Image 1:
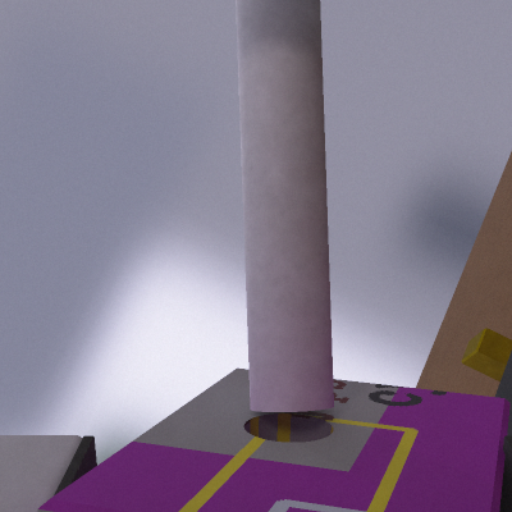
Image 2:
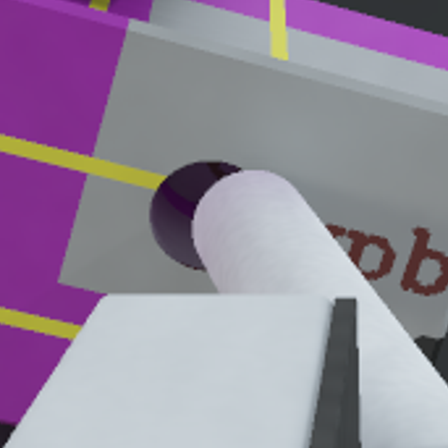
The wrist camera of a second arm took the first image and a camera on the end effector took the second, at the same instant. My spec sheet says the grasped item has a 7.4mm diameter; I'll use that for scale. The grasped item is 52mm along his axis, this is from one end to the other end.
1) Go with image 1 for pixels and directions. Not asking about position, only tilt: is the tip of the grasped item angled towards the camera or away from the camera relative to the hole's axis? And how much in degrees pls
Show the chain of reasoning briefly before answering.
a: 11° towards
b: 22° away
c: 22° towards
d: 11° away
If it were straight, the grasped item would be seen about 73° from end-on
It's seen about 84° from end-on
Its back end leans 84 - 73 = 11° away from the camera, so its tip points towards the camera
Answer: a
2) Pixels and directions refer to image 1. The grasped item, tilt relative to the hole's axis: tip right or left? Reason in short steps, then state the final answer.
Tip at (292, 407)
30 mm back along its center line: (280, 64)
If it were straight, that would be at (307, 49)
The difference has a component of 27.5 px left
At about 11.96 px/mm, that's 27.5 / 11.96 = 2.3 mm
Its back end leans asin(2.3 / 30) = 4° that way, so its tip points right
Answer: right
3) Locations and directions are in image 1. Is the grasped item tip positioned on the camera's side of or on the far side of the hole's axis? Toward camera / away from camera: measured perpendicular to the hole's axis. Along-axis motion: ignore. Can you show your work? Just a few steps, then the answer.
Image 1: tip at (292, 407), hole at (288, 427)
Image 2: tip at (250, 225), hole at (210, 216)
Let g be the gap along the axis, d the offset away from image 1's camera, and s the offset to the right in image 1
s ≈ 0.2 mm
In image 1 it looks 1.7 mm out along the axis: 0.95 g + 0.32 d = 1.7
In image 2 it looks 2.5 mm across the axis (right is positive): 1.0 d + 0.05 s = 2.5
Solving: g = 1.0 mm, d = 2.5 mm
Answer: far side
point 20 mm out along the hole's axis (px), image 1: (298, 189)
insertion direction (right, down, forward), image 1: [-0.04, 0.97, 0.22]
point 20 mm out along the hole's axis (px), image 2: (200, 364)
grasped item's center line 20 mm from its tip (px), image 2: (327, 345)
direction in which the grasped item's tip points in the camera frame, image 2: [-0.31, -0.24, 0.92]
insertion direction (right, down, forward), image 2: [-0.11, -0.32, 0.94]
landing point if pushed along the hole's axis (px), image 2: (250, 219)
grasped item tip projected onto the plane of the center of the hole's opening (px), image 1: (291, 418)
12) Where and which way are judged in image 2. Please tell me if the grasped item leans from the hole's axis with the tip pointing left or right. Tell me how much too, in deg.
12° left
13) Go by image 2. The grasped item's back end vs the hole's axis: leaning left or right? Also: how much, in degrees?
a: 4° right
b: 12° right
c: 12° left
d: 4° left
b
